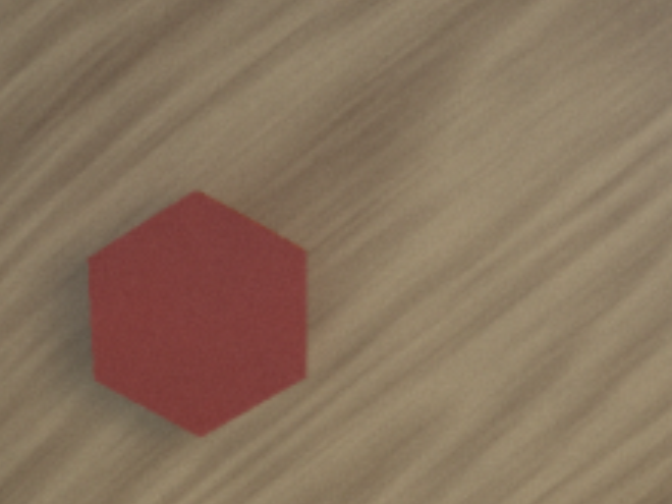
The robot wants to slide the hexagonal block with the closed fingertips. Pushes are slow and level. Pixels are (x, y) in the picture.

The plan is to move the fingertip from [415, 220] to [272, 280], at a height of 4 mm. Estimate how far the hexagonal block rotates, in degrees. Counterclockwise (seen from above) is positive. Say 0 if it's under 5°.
0
